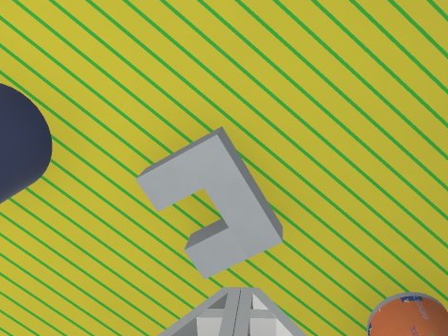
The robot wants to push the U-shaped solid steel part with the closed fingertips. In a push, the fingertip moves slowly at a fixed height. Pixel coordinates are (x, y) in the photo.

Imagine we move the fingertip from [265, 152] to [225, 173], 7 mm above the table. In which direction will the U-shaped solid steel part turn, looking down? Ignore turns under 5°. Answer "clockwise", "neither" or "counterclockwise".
counterclockwise
